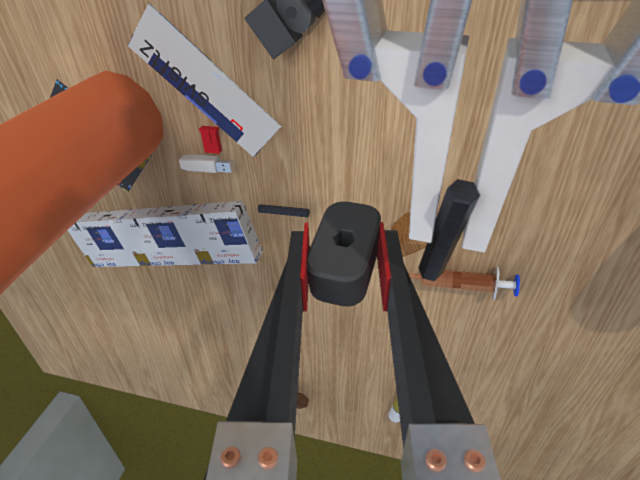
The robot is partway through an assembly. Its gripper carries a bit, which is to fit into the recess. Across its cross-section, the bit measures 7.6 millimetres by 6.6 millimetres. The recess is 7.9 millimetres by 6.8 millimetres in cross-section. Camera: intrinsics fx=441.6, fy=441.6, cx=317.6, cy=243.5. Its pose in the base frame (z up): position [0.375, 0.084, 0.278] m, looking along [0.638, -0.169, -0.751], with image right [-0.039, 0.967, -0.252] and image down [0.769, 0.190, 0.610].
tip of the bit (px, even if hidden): [430, 271]
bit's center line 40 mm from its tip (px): [461, 195]
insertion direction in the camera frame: [0.08, 0.64, 0.76]
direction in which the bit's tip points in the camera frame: [0.04, 0.49, 0.87]
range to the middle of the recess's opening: 15.2 cm
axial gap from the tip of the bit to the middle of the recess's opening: 2.4 mm
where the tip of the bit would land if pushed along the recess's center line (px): [429, 275]
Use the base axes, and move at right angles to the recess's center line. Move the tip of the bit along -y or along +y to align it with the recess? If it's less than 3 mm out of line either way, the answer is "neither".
-y
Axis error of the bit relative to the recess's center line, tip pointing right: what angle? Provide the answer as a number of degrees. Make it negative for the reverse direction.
-3.9
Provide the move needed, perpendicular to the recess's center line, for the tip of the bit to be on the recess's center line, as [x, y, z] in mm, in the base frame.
[-0.1, -29.6, -10.6]
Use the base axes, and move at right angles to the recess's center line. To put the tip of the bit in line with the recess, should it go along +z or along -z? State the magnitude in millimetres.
-z, 10.6 mm
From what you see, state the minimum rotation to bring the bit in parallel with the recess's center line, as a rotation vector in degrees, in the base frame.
[2, -9, 5]
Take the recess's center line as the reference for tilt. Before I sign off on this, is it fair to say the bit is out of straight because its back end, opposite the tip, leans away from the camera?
No
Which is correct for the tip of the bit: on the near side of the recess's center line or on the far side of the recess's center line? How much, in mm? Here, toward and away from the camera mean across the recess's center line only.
near side, 13.8 mm
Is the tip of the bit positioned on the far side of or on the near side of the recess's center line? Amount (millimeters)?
near side, 13.8 mm
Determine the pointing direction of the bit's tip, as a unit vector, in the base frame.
[0.93, -0.02, -0.36]
